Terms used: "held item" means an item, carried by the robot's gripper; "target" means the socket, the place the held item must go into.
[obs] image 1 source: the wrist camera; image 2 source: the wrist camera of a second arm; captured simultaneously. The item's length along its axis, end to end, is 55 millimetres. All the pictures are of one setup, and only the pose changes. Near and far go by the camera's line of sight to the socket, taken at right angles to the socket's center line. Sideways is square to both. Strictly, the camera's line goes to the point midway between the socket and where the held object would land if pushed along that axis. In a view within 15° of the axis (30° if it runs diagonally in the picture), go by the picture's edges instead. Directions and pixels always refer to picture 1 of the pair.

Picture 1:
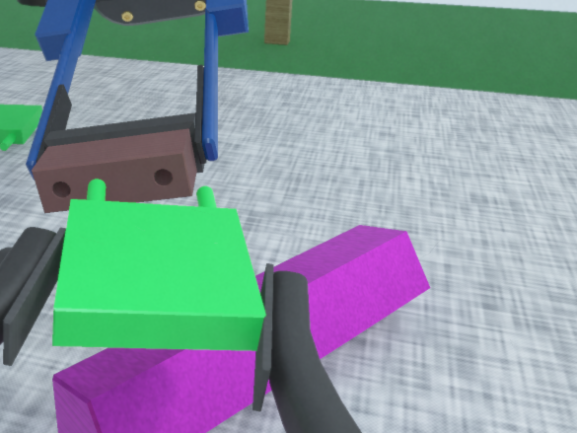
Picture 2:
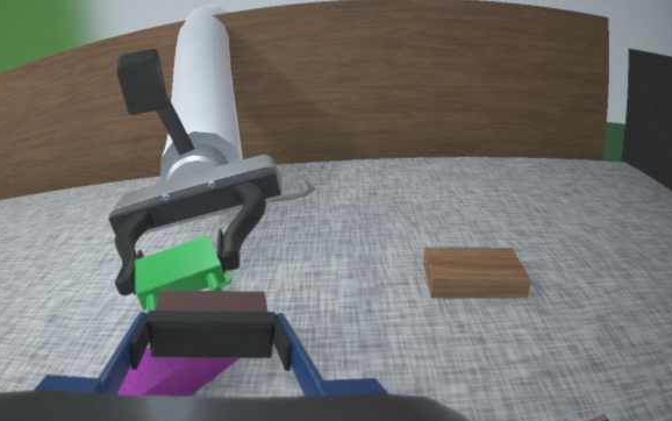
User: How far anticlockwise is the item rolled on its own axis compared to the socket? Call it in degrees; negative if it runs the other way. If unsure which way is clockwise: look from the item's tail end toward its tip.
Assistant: -17
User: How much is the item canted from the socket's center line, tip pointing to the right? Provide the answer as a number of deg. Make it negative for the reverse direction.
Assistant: -10
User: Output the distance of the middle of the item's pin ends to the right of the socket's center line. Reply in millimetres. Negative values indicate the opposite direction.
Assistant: 11
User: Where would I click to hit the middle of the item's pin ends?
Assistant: (151, 188)
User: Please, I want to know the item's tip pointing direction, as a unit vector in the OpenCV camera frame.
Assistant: [-0.11, -0.43, 0.89]

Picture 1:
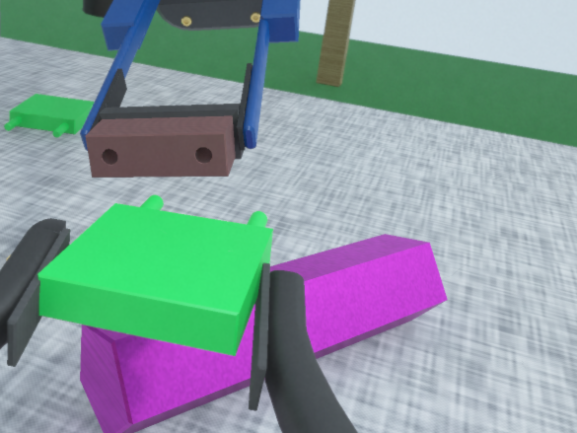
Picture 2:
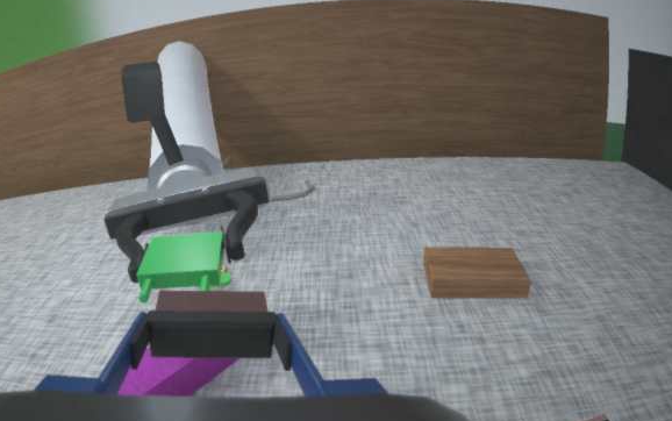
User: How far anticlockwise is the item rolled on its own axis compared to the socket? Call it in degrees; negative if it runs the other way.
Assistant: -8
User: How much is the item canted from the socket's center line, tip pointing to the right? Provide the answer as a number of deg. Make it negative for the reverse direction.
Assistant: 6
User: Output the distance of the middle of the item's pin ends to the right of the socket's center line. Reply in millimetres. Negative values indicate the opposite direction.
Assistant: 20
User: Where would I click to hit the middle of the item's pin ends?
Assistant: (206, 210)
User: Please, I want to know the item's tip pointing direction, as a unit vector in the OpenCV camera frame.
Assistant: [0.25, -0.27, 0.93]
